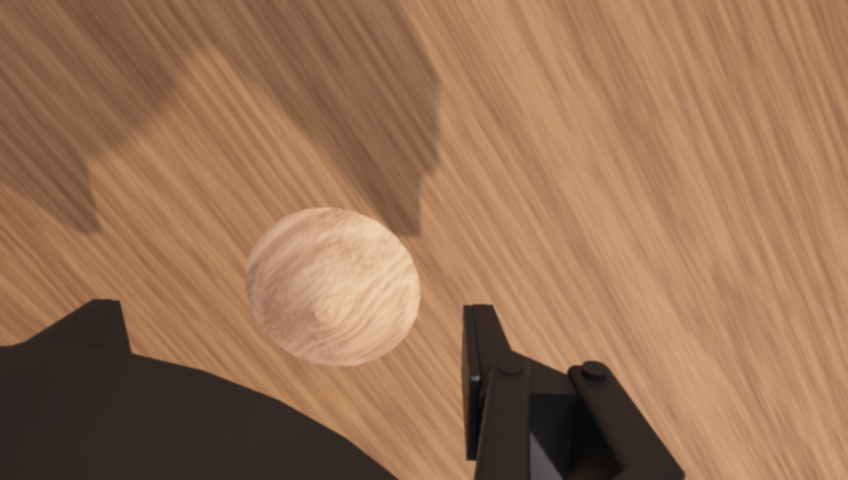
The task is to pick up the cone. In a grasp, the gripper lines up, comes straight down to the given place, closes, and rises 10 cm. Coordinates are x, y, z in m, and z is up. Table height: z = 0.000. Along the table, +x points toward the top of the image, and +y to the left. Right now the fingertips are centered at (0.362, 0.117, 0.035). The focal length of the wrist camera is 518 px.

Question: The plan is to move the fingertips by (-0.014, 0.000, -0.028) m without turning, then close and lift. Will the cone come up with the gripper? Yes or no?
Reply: No

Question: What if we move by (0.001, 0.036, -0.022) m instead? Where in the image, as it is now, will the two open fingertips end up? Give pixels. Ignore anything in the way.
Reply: (47, 288) and (330, 292)

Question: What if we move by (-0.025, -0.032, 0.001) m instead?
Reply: (266, 420) and (583, 427)

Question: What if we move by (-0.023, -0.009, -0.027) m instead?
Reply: (222, 353) and (487, 358)

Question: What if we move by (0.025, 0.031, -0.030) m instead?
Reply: (64, 202) and (349, 204)

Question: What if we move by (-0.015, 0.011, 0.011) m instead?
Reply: (73, 413) and (416, 420)

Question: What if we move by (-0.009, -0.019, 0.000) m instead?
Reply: (211, 367) and (538, 373)

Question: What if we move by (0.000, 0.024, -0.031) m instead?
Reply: (108, 280) and (376, 283)
